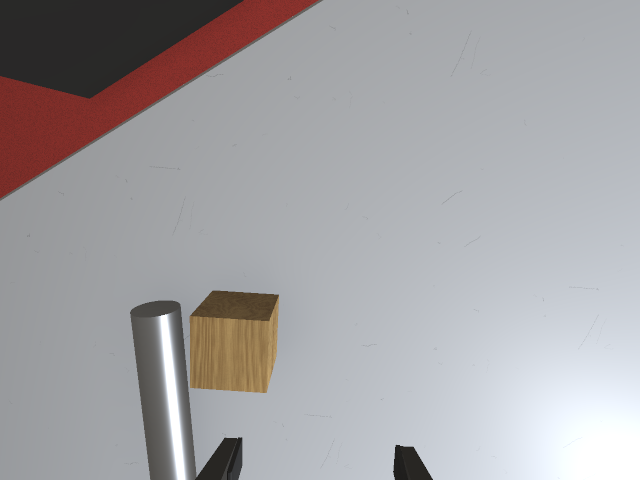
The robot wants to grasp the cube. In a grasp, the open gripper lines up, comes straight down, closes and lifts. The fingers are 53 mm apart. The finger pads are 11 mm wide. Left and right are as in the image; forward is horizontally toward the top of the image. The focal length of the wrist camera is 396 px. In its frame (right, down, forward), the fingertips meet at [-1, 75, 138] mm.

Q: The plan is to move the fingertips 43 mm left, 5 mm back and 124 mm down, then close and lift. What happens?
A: A finger hits the cube on the way in.

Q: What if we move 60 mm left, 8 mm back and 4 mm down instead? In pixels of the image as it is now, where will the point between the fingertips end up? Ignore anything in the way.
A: [156, 462]

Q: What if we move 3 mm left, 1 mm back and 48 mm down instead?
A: [314, 380]

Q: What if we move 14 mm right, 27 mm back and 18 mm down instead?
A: [354, 479]

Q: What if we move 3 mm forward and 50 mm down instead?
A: [321, 370]
